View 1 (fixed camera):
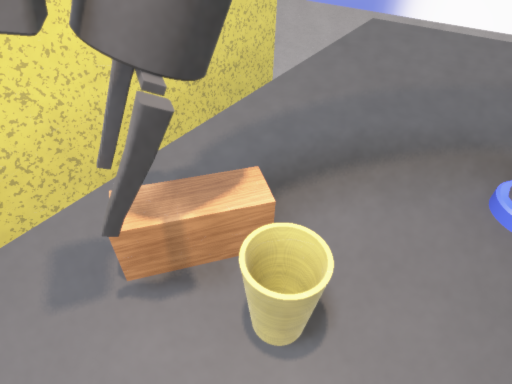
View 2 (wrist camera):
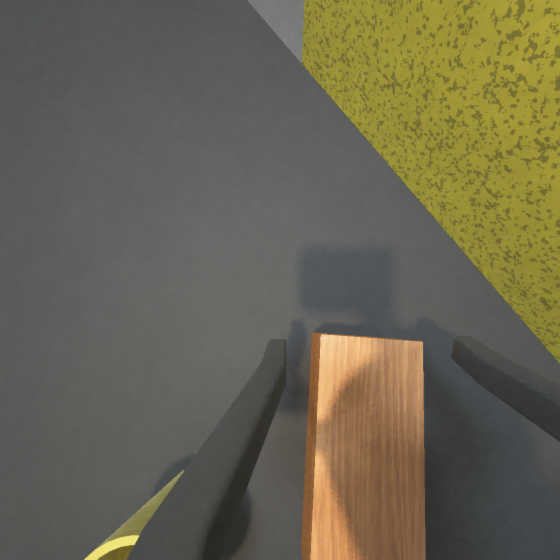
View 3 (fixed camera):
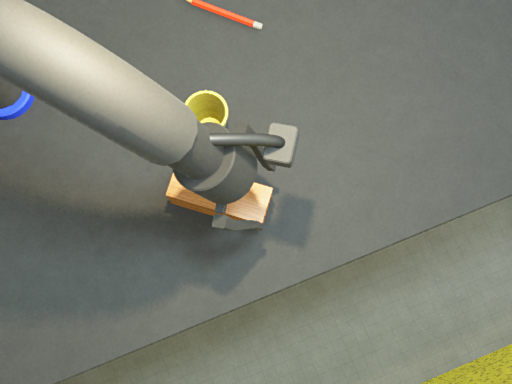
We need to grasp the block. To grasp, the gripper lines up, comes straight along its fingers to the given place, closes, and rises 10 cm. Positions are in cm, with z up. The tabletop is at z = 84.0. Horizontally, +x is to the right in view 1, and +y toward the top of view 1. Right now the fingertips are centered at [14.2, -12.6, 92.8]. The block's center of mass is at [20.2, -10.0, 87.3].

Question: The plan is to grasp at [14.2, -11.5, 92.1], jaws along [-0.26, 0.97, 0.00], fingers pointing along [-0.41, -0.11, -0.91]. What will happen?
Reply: The fingers miss it, and close on air.
